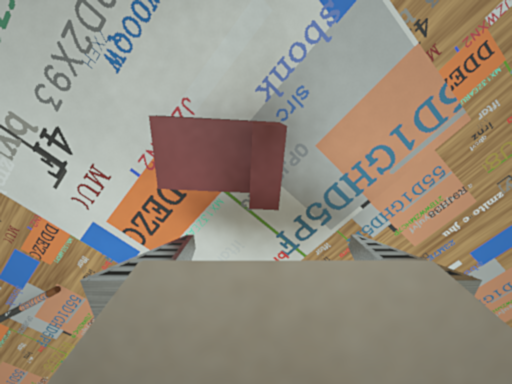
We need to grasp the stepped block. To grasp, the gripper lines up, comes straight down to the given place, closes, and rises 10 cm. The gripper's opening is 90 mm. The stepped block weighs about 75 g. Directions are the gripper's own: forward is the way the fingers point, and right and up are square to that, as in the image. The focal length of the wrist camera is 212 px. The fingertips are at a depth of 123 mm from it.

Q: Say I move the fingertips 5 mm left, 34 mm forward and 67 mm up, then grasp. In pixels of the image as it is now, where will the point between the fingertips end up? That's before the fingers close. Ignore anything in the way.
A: (263, 118)

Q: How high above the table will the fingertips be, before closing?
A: 24 mm

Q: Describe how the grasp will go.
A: It's held firmly, and lifts cleanly.

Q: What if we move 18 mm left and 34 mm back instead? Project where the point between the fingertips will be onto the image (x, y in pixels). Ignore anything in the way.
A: (236, 286)

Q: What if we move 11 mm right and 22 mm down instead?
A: (289, 271)

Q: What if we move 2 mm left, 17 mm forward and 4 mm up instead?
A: (266, 221)

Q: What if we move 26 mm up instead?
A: (273, 200)

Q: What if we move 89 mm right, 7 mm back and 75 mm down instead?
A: (399, 339)

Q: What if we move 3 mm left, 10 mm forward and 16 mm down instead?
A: (266, 252)

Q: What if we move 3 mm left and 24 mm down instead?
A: (266, 273)
